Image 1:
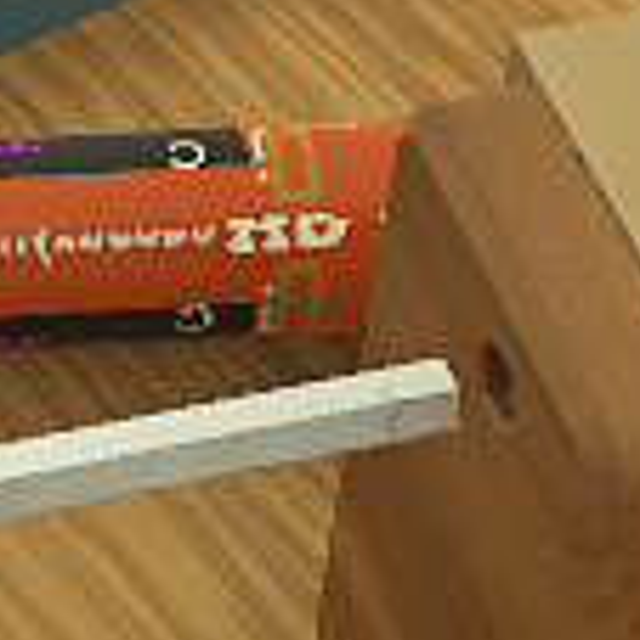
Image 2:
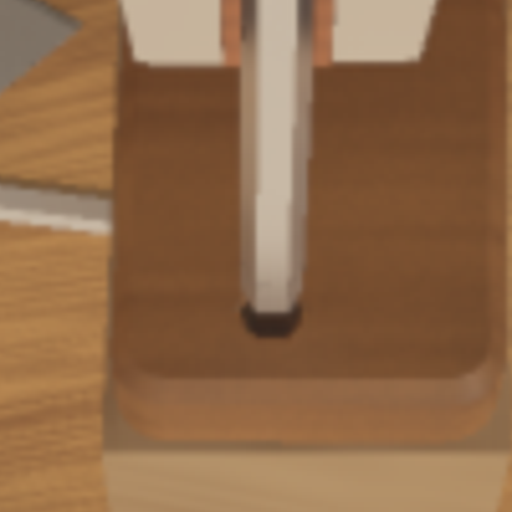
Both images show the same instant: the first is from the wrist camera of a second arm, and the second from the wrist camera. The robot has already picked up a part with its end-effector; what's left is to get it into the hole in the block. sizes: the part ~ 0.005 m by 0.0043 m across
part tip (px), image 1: (450, 395)
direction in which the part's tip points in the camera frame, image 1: [0.97, -0.18, 0.15]
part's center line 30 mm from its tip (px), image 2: (276, 62)
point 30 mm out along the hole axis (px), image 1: (21, 480)

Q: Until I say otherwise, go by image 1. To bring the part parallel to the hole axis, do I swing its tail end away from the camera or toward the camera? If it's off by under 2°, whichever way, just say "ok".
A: ok
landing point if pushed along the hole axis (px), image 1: (494, 386)

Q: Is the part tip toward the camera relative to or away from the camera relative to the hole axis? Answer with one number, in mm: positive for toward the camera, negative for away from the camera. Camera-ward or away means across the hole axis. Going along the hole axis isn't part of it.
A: 0.0
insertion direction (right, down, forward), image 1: [0.97, -0.18, 0.15]

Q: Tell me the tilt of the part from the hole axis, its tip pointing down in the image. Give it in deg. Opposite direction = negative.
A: 0
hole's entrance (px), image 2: (271, 309)
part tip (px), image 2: (272, 291)
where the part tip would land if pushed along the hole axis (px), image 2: (271, 309)
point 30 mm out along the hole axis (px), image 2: (276, 88)
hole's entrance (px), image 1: (494, 386)
